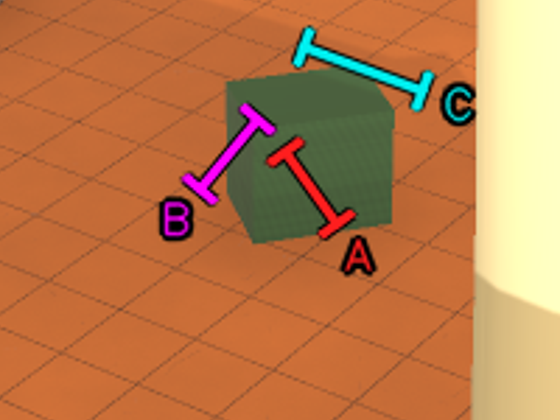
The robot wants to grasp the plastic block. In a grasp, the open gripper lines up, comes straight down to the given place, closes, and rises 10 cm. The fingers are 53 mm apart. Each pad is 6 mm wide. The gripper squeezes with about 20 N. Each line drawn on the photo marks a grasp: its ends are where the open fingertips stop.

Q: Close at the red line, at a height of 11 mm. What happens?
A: It's held firmly, and lifts cleanly.
